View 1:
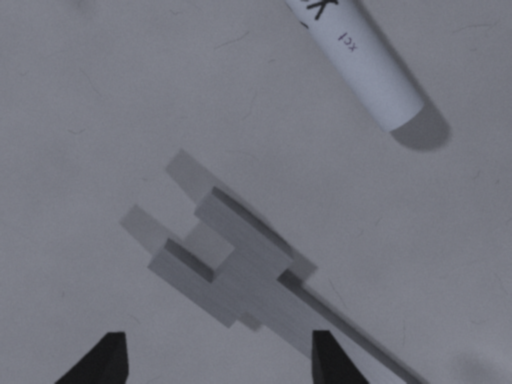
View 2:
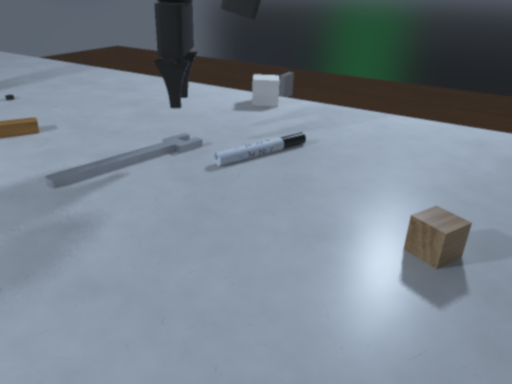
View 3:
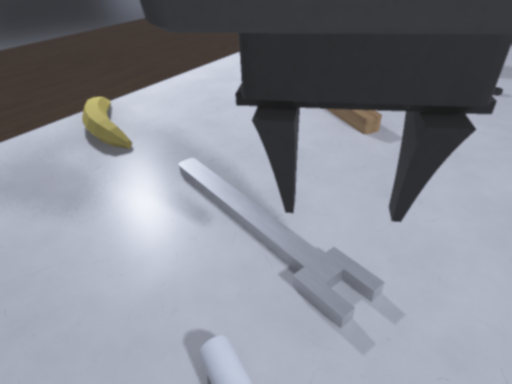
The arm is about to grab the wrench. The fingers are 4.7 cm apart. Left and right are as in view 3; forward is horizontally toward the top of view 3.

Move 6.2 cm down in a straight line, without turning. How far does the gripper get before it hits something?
About 5.0 cm
